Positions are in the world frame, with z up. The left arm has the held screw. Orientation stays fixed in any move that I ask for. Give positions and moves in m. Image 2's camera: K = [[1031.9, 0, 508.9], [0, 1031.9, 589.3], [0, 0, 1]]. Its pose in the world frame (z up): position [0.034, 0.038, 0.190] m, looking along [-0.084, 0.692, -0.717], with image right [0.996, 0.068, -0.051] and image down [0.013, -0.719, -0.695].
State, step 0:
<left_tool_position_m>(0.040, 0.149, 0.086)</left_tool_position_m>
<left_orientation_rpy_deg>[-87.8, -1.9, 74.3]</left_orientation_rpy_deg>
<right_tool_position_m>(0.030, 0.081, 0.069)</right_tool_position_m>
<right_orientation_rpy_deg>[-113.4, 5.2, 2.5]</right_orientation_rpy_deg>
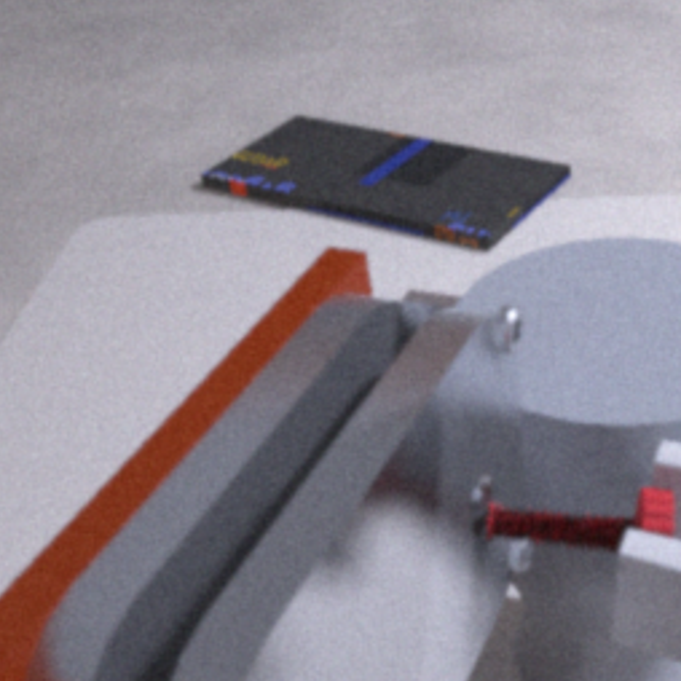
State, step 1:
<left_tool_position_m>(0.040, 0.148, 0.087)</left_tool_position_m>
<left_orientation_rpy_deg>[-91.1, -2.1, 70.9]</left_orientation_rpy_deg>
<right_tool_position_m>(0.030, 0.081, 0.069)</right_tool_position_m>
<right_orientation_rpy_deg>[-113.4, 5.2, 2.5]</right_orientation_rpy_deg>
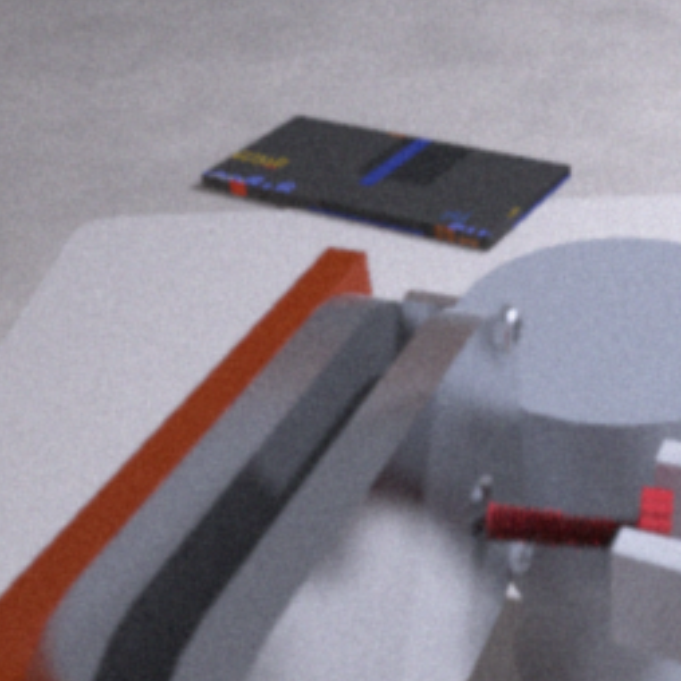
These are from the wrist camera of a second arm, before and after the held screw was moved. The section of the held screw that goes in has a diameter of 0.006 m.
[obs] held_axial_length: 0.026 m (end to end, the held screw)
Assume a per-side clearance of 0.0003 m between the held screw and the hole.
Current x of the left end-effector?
0.040 m
